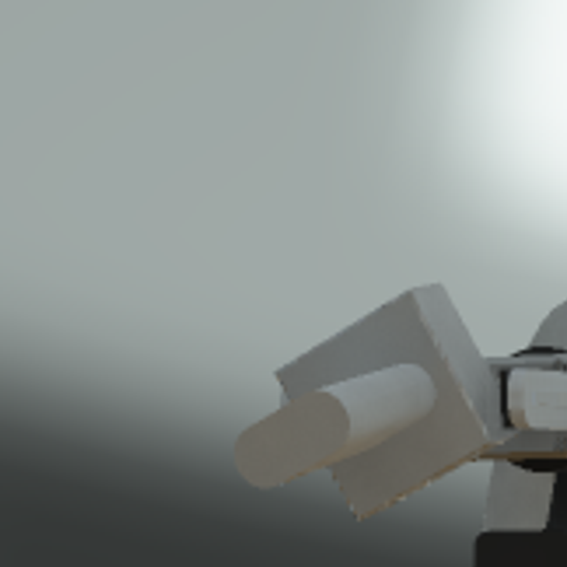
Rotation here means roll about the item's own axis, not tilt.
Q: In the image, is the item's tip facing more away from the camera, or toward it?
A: toward

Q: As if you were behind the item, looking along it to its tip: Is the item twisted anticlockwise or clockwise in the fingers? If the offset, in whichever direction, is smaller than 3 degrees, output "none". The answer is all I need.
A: clockwise
